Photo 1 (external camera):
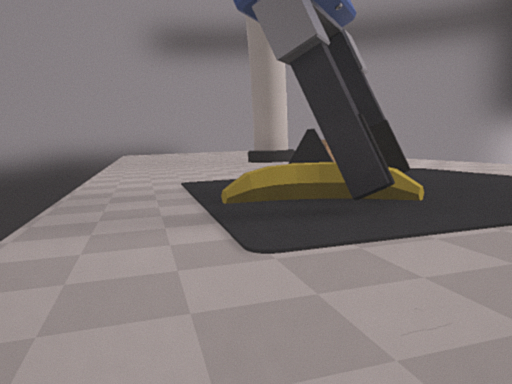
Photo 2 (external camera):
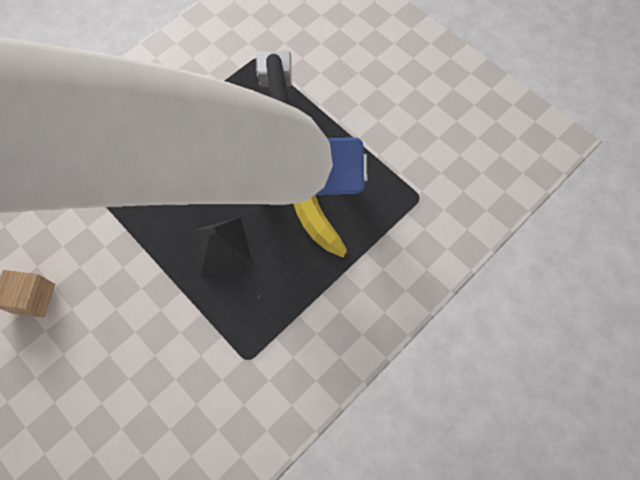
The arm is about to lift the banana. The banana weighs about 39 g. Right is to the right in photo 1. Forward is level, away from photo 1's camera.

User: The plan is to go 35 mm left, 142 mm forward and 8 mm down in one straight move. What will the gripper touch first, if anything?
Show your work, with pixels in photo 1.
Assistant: Path of the gripper's tip: (387, 182) to (304, 176)
Height above the table: 10 mm to 1 mm
After 30 mm, a finger hits the banana at (328, 182).
Answer: The banana
